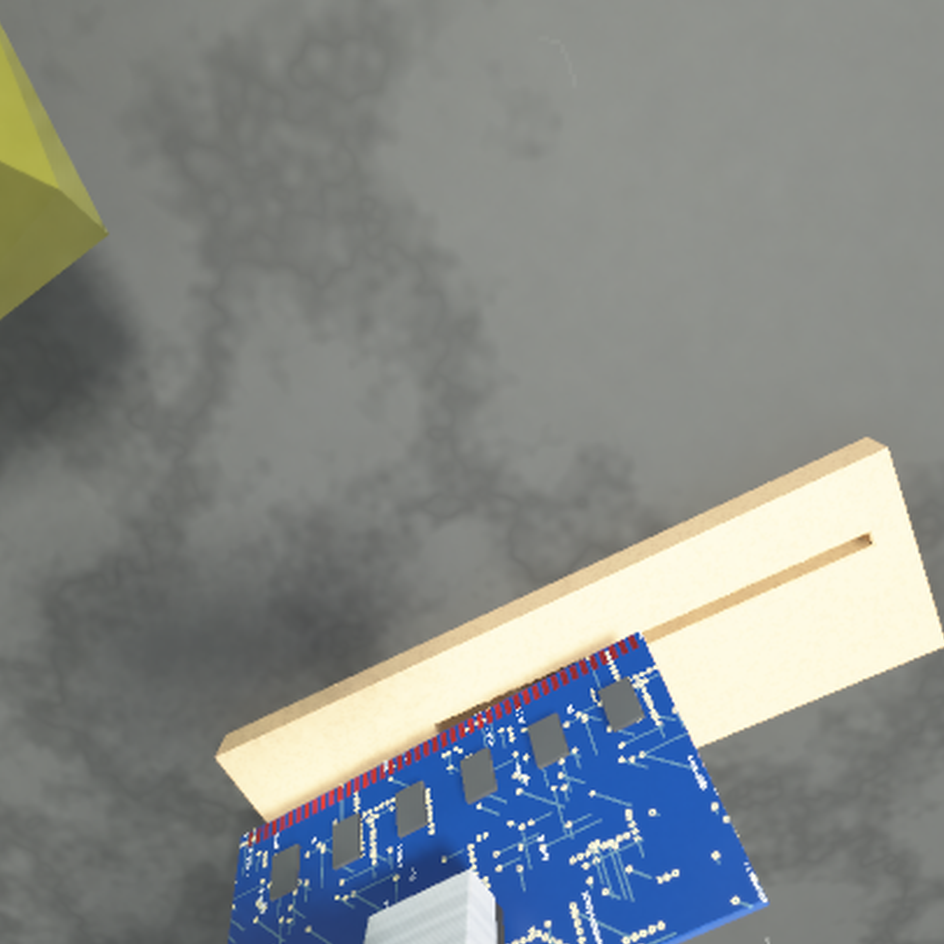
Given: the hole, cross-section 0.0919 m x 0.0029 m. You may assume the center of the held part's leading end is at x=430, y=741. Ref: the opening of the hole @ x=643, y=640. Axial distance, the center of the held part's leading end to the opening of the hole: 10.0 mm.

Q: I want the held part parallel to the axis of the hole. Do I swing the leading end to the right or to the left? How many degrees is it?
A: 5 degrees right
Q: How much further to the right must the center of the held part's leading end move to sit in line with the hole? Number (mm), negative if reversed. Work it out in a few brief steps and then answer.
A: Leading end at x=430, y=741, hole at x=643, y=640
Gap along the axis ≈ 10.0 mm
Pushed straight in, it lands at x=432, y=712
Its miss has a component of 219.0 px to the left
Scale that way ≈ 4.99 px/mm
Offset = 219.0 / 4.99 = 43.9 mm
So: 43.9
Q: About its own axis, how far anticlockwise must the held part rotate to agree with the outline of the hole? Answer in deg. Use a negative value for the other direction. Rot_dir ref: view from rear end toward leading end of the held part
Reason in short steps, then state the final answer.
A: Across its leading end, its midline runs from x=252, y=833 to x=630, y=637
Matched to the hole, that would run from x=242, y=825 to x=636, y=648
So it's rolled about 4° anticlockwise
So: -4
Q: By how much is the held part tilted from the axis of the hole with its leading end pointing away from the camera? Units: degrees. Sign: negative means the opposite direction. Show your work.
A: If it were straight, the held part would be seen about 35° from end-on
It's seen about 47° from end-on
Its rear end leans 47 - 35 = 12° further from the camera, so its leading end points nearer to the camera
So: -12
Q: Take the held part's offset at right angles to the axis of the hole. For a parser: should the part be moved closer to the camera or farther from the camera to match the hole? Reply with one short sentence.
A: It should be moved closer to the camera.
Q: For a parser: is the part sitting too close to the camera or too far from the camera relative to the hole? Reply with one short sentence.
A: It is too far from the camera.
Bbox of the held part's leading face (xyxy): [249, 635, 631, 835]
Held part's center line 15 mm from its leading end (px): x=437, y=803
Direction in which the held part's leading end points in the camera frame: [-0.14, -0.59, 0.79]
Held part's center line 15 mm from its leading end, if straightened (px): x=426, y=790
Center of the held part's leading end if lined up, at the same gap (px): x=653, y=665
